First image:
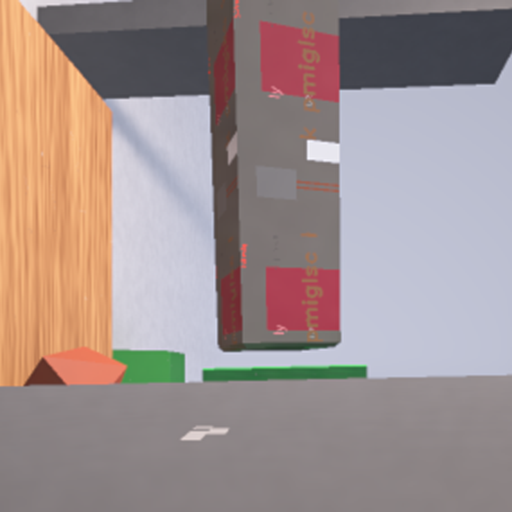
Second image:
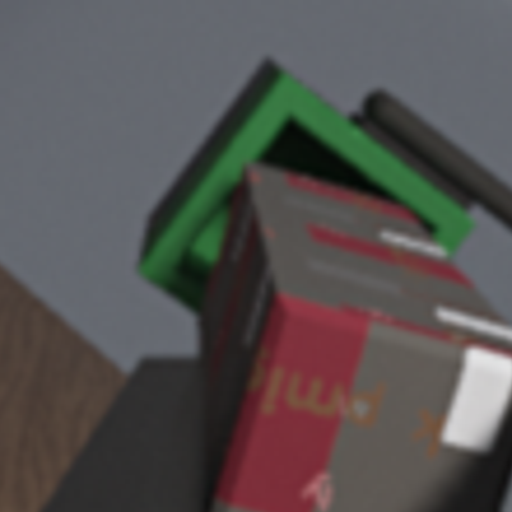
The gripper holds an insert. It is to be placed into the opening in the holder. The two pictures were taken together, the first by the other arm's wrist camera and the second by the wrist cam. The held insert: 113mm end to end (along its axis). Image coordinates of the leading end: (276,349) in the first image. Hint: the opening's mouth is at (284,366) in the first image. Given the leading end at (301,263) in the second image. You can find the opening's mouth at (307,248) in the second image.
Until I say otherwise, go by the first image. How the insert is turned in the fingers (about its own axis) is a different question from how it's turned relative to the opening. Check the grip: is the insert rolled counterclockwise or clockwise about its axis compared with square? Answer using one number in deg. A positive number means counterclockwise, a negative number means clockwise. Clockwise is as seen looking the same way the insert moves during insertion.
-18
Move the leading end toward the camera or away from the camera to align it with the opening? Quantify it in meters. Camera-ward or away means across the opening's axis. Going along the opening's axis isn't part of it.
toward, 0.0001 m
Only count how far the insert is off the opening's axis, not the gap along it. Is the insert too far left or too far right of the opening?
left
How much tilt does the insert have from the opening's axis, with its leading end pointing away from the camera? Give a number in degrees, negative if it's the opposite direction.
0
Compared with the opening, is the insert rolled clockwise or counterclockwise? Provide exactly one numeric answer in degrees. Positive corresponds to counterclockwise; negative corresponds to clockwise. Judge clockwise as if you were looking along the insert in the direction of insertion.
20
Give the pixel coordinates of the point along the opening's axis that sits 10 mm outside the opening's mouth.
(283,327)
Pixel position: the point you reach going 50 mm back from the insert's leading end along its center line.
(271,146)
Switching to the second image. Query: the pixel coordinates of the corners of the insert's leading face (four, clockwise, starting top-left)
(249,169), (394,212), (350,354), (207,313)
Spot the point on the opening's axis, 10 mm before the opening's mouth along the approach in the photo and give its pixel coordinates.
(311,258)
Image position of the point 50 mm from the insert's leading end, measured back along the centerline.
(324,328)
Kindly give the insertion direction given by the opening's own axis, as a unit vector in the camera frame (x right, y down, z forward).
[-0.10, -0.24, 0.96]
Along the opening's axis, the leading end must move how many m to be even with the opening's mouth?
0.0044 m
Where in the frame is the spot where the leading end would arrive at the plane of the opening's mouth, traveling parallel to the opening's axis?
(299,258)
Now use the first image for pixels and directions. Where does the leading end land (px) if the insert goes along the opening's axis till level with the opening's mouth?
(276,366)
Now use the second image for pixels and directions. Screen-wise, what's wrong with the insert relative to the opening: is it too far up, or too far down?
It's too far down on the screen.
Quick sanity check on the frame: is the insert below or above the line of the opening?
Below
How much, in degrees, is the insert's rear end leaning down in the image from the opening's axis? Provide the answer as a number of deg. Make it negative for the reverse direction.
0
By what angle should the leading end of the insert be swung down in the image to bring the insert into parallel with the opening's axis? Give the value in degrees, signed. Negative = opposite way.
0
